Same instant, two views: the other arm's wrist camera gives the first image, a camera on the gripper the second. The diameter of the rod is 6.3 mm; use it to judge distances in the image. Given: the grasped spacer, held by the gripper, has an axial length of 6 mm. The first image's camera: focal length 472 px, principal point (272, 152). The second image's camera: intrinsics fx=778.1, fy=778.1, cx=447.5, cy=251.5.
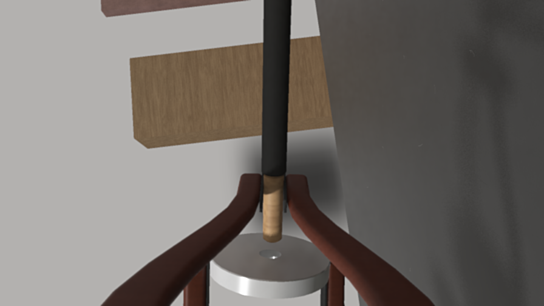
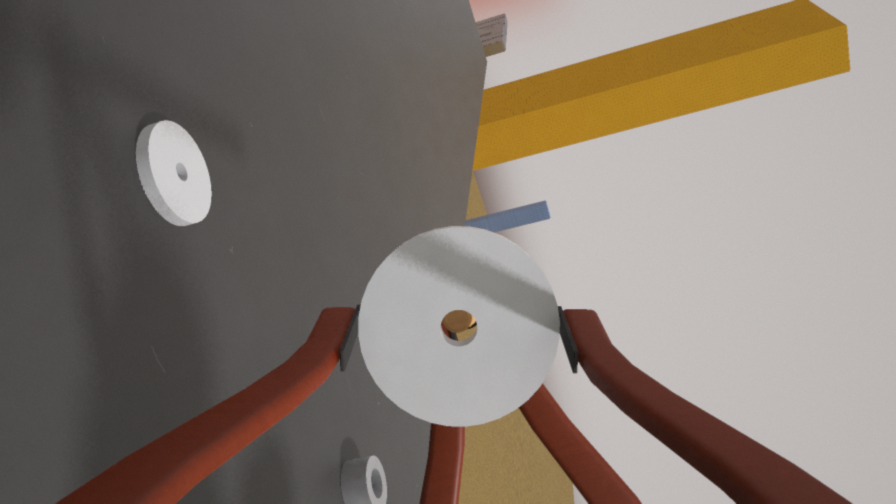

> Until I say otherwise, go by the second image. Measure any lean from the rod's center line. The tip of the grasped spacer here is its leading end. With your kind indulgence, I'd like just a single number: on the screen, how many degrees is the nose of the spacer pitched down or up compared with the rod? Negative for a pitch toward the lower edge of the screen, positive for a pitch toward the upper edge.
+7°
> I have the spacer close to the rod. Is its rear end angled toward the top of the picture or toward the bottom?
Bottom
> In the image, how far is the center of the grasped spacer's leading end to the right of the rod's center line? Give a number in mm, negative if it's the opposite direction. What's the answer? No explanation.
1
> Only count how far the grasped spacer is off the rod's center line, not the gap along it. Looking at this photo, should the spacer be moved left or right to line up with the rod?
It should be moved left.
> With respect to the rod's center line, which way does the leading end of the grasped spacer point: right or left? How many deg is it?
left, 5°
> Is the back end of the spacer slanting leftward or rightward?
It slants rightward.
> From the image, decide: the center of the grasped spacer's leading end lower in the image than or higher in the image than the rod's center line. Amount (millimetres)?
lower, 1 mm
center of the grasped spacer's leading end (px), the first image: (270, 253)
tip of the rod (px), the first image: (272, 239)
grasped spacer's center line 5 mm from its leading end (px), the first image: (269, 268)
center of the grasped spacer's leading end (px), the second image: (458, 323)
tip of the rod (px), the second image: (456, 318)
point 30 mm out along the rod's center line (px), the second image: (441, 326)
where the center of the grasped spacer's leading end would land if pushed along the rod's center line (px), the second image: (460, 321)
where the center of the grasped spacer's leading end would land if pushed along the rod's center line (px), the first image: (270, 240)
